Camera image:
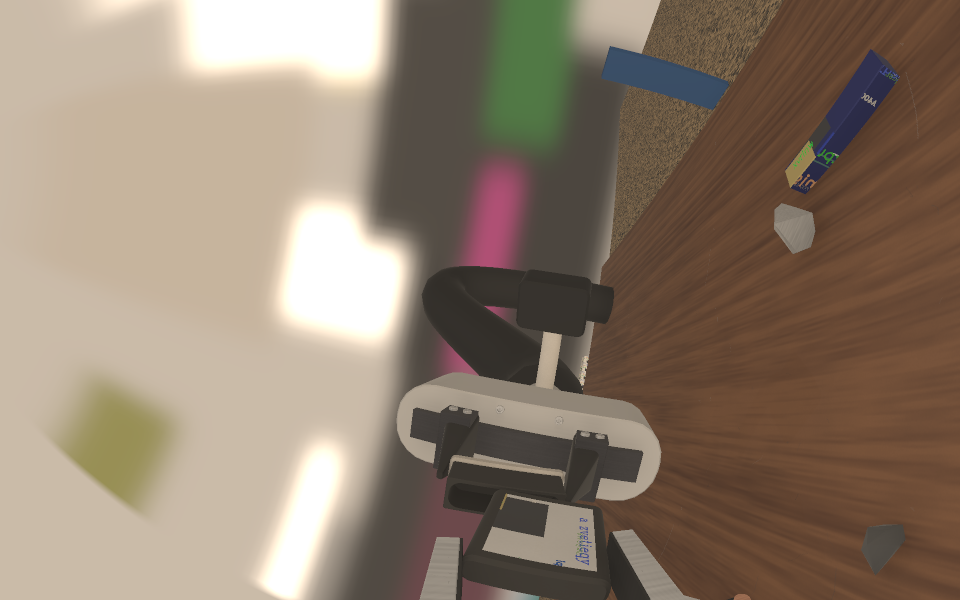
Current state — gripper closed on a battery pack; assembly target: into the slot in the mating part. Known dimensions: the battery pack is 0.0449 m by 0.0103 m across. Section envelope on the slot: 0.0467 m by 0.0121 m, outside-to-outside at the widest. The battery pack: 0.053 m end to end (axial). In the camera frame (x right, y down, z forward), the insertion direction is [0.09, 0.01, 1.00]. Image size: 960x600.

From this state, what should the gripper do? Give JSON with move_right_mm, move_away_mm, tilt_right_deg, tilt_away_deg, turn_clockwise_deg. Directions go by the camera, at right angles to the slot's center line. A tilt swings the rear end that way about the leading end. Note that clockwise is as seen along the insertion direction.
{"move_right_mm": -17.3, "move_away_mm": -1.7, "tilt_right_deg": 8, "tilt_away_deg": 3, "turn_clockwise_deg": 0}

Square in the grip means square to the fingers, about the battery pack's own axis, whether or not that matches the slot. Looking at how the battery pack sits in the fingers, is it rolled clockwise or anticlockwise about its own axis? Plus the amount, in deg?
Clockwise, 8 deg

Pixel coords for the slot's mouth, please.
(504, 502)

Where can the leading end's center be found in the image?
(547, 508)

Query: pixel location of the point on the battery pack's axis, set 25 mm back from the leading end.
(542, 538)

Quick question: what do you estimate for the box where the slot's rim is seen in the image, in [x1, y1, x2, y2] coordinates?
[448, 483, 560, 520]

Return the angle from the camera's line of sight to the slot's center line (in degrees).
28 deg

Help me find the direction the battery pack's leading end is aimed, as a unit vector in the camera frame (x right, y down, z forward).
[0.24, 0.04, 0.97]

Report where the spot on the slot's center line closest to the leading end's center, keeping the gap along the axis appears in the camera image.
(504, 508)

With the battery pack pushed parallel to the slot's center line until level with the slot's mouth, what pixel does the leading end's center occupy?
(546, 502)
